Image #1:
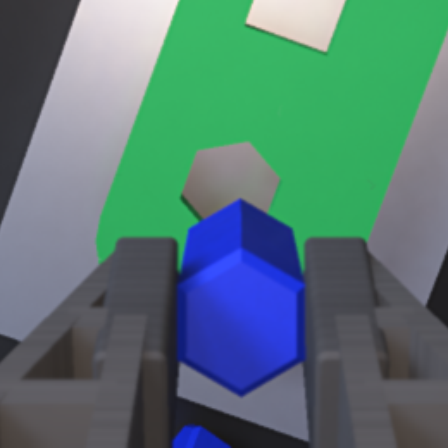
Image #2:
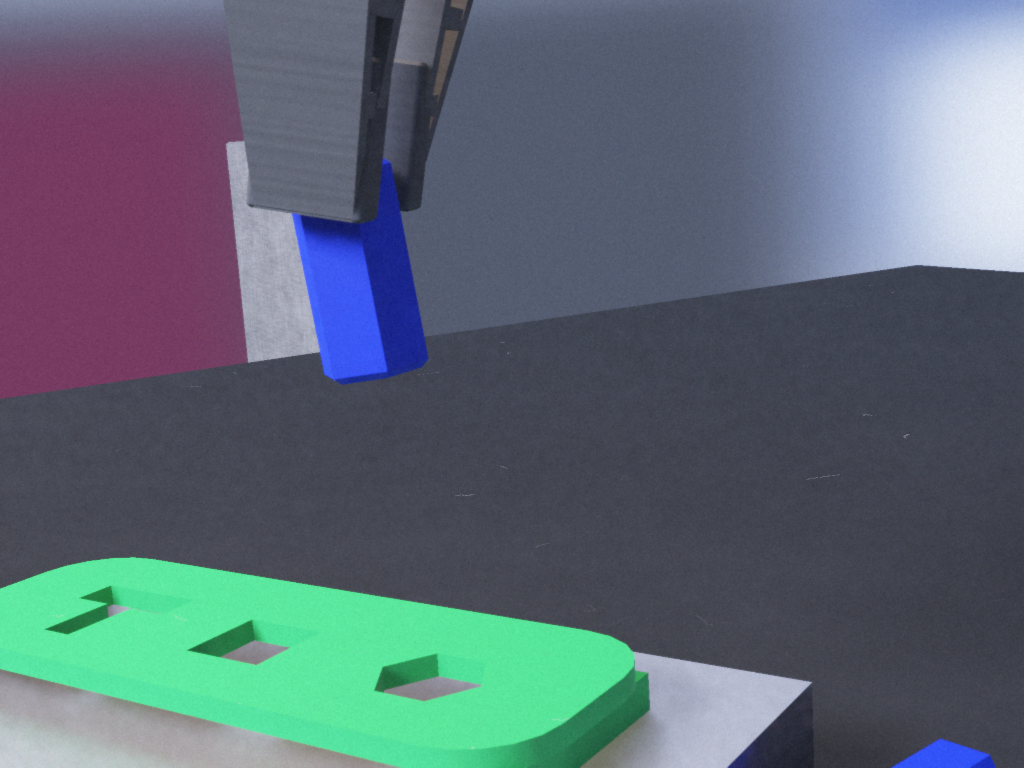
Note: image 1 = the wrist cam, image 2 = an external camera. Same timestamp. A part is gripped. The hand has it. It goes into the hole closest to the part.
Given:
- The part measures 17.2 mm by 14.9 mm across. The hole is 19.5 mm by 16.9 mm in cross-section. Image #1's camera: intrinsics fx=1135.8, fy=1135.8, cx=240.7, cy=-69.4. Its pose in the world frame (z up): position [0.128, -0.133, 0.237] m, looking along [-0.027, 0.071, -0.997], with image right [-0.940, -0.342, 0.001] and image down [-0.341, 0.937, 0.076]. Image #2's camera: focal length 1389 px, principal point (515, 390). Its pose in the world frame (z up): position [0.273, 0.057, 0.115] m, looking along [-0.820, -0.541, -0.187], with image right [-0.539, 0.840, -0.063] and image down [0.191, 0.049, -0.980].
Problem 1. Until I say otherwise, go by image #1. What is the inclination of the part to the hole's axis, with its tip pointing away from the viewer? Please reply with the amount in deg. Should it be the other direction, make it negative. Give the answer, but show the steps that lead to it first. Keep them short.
If it were straight, the part would be seen about 20° from end-on
It's seen about 14° from end-on
Its tail end leans 20 - 14 = 6° toward the viewer, so its tip points away from the viewer
Answer: 6
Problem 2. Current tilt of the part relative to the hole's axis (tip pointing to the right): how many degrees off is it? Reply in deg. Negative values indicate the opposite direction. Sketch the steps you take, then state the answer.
Tip at (240, 256)
30 mm back along its center line: (241, 319)
If it were straight, that would be at (240, 349)
The difference has a component of 0.1 px to the right
At about 8.53 px/mm, that's 0.1 / 8.53 = 0.0 mm
Its tail end leans asin(0.0 / 30) = 0° that way
Answer: 0
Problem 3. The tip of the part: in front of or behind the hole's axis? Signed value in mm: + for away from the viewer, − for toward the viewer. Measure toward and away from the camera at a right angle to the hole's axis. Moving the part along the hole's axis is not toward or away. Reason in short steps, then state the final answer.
Image #1: tip at (240, 256), hole at (230, 189)
Image #2: tip at (377, 373), hole at (430, 676)
Let g be the gap along the axis, d the offset away from image #1's camera, and s the offset to the right in image #1
s ≈ 1.7 mm
In image #1 it looks 9.3 mm out along the axis: 0.3 g + 0.96 d - 0.01 s = 9.3
In image #2 it looks 46.5 mm out along the axis: 0.93 g - 0.12 d + 0.36 s = 46.5
Solving: g = 48.6 mm, d = -5.5 mm
Answer: -5.5
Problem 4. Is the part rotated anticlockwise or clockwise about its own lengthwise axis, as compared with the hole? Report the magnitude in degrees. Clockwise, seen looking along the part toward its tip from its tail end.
20° anticlockwise
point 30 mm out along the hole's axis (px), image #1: (229, 246)
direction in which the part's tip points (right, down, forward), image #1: [0.00, 0.04, 1.00]
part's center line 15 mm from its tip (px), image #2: (358, 278)
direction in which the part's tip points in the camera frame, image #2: [0.18, 0.97, 0.16]
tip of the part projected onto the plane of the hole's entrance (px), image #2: (402, 671)
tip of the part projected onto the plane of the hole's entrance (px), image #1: (240, 162)
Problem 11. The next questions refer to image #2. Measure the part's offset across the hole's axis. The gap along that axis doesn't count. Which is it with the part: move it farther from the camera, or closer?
Move it closer to the camera, 3.4 mm.
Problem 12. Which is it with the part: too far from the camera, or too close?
Too far from the camera, 3.4 mm.
